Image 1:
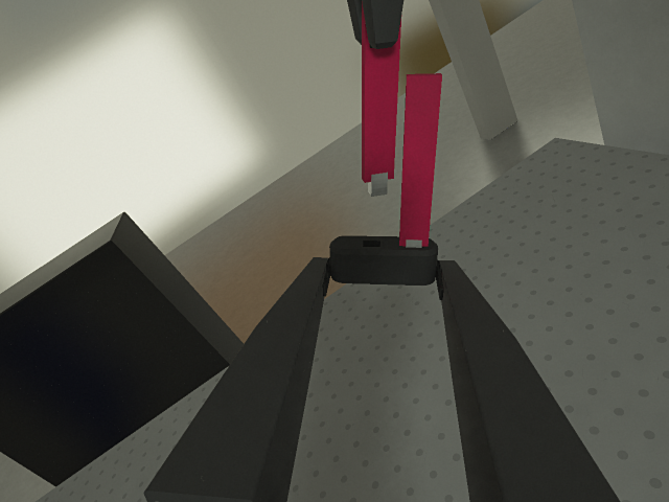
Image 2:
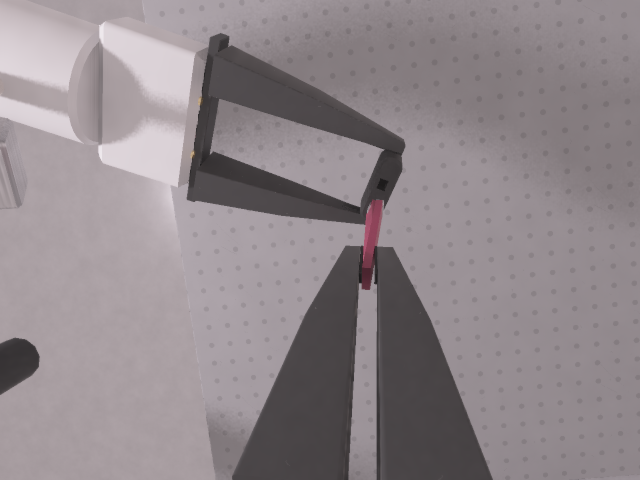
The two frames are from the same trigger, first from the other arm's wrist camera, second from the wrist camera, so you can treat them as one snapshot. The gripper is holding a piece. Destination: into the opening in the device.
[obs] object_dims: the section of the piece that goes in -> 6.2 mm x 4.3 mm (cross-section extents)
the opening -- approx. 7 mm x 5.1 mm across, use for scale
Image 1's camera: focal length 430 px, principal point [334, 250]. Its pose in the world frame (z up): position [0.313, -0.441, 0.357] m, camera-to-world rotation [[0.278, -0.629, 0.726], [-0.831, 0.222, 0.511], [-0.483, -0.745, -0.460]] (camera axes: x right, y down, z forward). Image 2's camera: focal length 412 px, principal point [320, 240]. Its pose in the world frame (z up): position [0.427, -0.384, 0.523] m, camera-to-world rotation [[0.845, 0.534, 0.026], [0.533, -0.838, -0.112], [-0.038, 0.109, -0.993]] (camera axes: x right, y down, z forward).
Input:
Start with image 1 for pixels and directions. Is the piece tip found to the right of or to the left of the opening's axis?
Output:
Right

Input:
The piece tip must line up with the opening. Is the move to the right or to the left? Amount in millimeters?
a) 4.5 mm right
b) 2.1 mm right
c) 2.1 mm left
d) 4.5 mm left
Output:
c

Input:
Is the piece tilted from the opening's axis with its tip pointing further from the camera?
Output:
Yes

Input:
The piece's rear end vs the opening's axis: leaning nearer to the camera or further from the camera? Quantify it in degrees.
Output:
4° nearer

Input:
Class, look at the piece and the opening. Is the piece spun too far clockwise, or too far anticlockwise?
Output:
anticlockwise

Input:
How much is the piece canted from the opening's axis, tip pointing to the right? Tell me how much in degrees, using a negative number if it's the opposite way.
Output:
-1

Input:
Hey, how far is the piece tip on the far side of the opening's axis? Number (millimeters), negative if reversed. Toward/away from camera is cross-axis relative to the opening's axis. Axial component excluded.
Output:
-0.6

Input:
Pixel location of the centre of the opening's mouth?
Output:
[371, 243]

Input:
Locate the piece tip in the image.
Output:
[377, 193]

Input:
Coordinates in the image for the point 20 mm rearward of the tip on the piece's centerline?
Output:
[378, 142]

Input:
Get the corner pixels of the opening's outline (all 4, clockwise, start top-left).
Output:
[363, 240], [380, 240], [380, 246], [362, 246]

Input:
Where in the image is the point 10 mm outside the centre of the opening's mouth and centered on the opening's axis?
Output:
[371, 221]

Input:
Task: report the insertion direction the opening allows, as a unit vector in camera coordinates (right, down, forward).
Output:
[0.04, 0.85, 0.52]

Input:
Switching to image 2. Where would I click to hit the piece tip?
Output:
[379, 204]

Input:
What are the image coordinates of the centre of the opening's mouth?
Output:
[382, 184]

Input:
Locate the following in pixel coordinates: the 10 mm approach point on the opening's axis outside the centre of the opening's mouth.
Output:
[382, 192]

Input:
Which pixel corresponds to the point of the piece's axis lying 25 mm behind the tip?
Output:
[375, 226]

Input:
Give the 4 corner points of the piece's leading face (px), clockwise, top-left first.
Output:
[376, 199], [384, 199], [383, 209], [375, 209]

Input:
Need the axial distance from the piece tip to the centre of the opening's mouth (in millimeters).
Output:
22.5

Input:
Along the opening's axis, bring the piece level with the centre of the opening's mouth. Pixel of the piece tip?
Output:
[380, 187]

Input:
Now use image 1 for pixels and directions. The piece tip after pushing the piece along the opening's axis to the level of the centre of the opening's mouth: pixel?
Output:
[376, 244]
